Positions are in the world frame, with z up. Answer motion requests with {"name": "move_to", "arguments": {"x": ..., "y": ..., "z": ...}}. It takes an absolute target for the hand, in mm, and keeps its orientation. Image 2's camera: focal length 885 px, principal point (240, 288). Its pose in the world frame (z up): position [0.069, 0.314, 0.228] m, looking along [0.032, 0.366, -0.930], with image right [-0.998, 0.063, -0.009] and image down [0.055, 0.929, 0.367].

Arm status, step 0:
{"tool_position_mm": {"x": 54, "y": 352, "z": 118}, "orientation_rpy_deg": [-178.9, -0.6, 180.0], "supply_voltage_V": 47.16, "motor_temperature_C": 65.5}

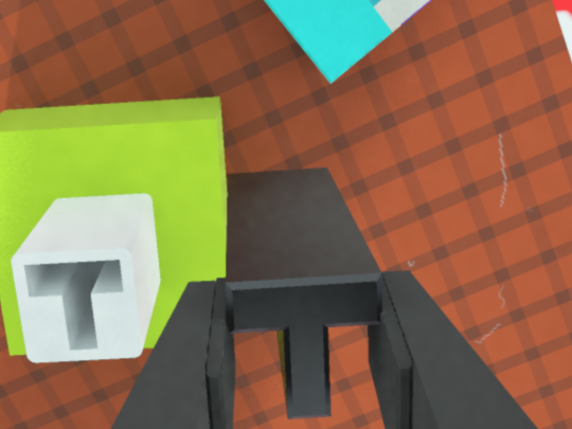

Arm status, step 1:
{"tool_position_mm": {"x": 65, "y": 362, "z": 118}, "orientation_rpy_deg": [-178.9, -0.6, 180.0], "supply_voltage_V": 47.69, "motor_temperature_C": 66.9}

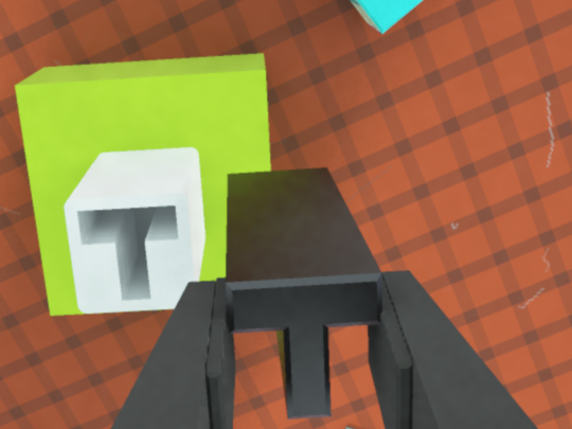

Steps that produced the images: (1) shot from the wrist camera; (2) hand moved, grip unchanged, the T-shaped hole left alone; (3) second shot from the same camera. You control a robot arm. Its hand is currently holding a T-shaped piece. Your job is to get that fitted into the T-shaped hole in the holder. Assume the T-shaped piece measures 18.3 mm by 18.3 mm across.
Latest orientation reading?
[-178.9, -0.6, 180.0]
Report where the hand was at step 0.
{"x": 54, "y": 352, "z": 118}
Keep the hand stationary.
{"name": "move_to", "arguments": {"x": 65, "y": 362, "z": 118}}
